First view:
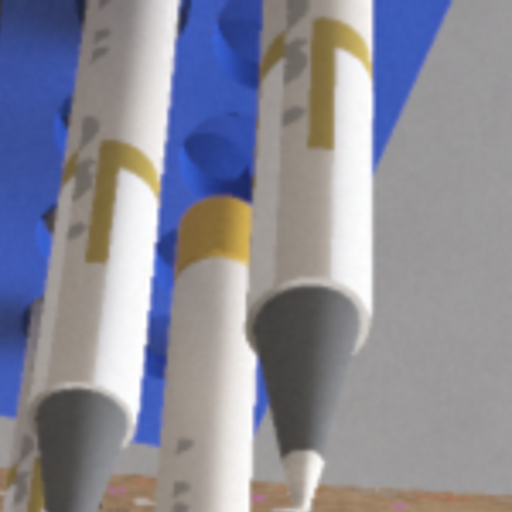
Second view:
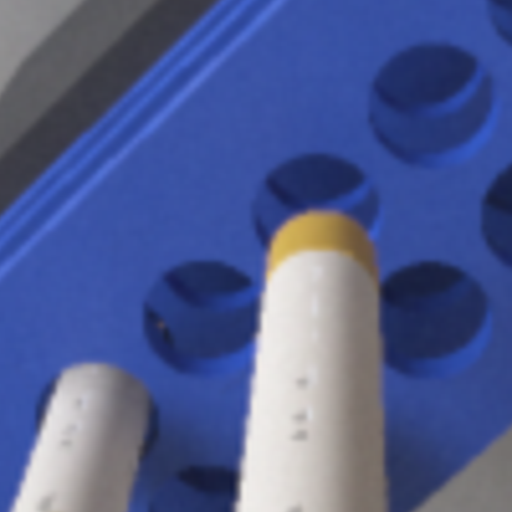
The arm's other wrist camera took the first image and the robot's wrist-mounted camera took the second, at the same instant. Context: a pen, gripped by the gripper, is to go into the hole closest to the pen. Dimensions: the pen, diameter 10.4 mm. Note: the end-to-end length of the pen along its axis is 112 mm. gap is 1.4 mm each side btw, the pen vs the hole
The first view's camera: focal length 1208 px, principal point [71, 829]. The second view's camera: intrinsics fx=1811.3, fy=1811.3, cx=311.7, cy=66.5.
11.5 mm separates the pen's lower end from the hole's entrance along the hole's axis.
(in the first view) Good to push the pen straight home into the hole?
Yes. It's lined up and straight, so push it straight in.
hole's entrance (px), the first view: [230, 161]
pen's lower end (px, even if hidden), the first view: [219, 226]
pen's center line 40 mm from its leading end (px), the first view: [203, 484]
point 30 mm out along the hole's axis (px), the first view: [218, 338]
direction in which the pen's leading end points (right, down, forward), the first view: [0.09, -0.92, 0.39]
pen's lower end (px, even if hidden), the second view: [323, 258]
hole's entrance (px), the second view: [317, 214]
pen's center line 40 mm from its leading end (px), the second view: [315, 453]
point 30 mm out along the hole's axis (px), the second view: [312, 333]
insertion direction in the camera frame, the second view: [0.02, -0.26, 0.96]
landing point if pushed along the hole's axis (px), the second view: [324, 217]
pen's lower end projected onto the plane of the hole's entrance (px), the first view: [224, 162]

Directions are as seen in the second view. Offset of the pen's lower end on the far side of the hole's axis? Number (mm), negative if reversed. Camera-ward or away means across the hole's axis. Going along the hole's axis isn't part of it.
0.3
